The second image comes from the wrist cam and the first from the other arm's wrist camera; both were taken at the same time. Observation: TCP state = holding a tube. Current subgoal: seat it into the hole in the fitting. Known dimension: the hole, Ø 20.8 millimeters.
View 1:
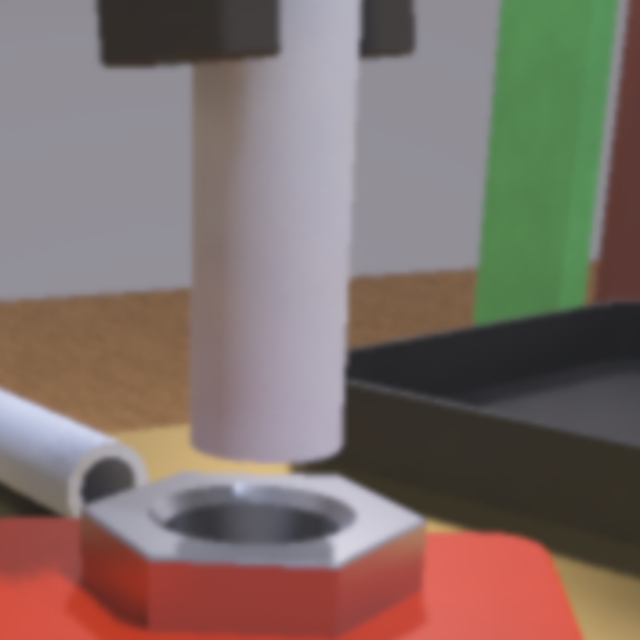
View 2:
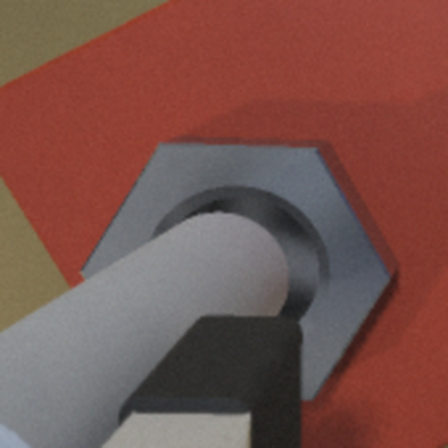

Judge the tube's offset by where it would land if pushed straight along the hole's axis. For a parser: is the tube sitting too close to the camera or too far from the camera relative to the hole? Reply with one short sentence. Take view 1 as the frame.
It is too close to the camera.
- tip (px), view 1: (265,443)
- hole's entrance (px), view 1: (252,512)
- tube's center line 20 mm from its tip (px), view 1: (269,263)
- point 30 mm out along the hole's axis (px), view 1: (259,248)
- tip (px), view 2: (219,278)
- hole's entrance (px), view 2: (237,275)
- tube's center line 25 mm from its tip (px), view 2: (153,334)
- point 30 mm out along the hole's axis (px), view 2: (163,338)
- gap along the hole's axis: 8.5 mm
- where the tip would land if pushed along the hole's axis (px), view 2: (237,263)
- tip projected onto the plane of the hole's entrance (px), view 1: (263,515)
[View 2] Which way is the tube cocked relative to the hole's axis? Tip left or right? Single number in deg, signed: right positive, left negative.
0
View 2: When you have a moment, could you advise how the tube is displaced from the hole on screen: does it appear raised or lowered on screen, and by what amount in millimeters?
Raised, 1.5 mm
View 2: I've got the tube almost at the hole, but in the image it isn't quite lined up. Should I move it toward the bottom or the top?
bottom
